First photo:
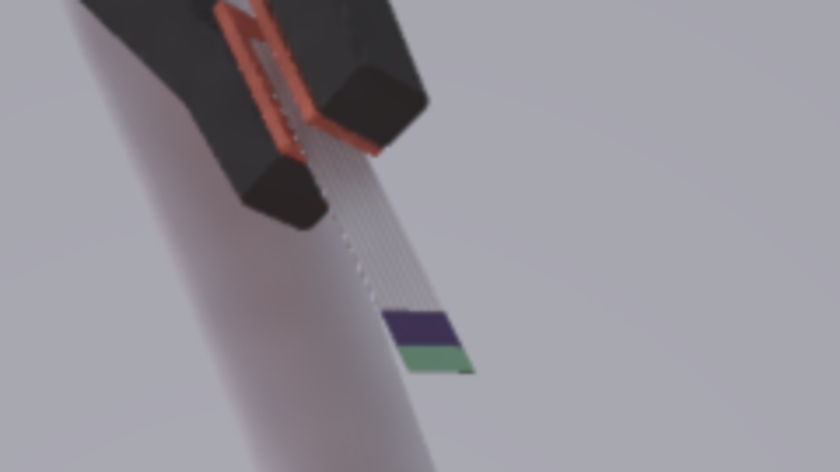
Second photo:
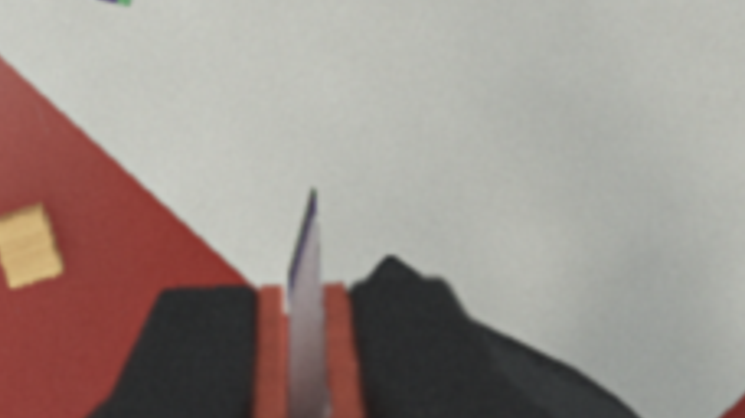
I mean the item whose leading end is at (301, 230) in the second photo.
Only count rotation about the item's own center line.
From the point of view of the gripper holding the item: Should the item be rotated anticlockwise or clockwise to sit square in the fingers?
Anticlockwise
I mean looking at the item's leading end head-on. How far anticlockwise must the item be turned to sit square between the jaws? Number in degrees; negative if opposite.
-18
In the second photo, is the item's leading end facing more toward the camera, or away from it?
Away
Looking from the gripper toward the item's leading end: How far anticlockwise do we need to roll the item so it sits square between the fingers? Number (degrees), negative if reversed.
18
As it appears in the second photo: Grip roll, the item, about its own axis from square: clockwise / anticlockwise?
Clockwise
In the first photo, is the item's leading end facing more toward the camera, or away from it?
Toward
